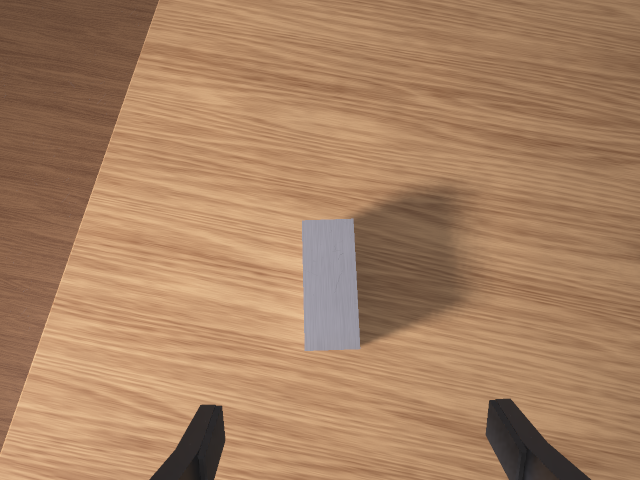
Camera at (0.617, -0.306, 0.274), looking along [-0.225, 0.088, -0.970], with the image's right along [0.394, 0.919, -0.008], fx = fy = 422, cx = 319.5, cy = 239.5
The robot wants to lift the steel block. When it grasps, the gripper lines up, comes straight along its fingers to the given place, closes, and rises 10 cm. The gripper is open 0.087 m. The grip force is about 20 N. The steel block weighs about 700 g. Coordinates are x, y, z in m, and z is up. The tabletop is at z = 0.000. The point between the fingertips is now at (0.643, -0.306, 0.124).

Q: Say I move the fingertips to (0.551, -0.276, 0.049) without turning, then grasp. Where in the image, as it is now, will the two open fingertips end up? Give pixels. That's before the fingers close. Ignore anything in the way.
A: (248, 213) and (404, 210)

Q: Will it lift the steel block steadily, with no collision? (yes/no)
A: no
